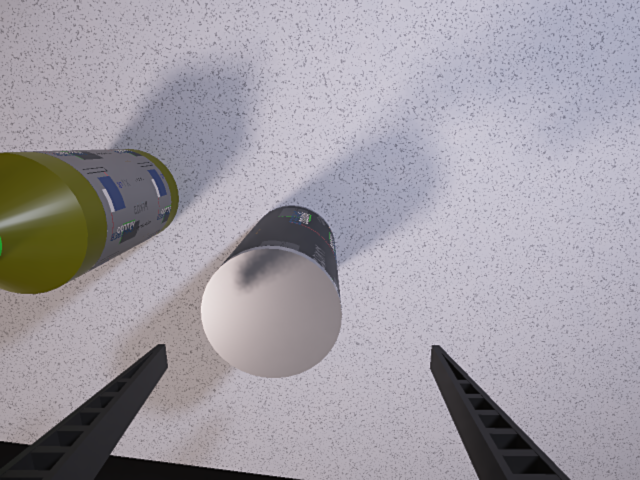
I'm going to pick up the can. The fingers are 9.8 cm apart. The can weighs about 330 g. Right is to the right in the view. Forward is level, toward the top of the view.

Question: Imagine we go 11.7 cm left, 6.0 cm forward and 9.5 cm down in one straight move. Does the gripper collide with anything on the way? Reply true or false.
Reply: true
